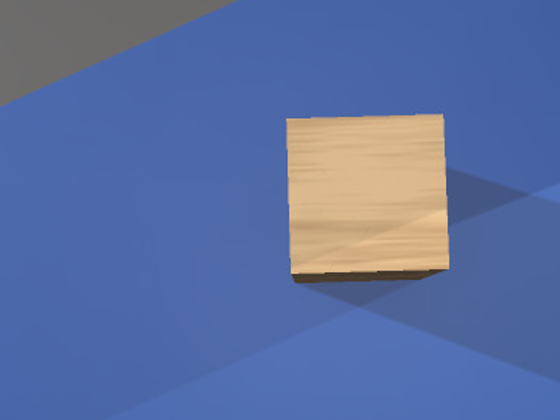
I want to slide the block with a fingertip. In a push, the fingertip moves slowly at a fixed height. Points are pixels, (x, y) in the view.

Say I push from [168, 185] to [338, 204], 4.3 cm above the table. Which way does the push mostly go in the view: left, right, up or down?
right

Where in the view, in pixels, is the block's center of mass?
[360, 208]

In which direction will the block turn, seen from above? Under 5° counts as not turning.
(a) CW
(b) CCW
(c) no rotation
c
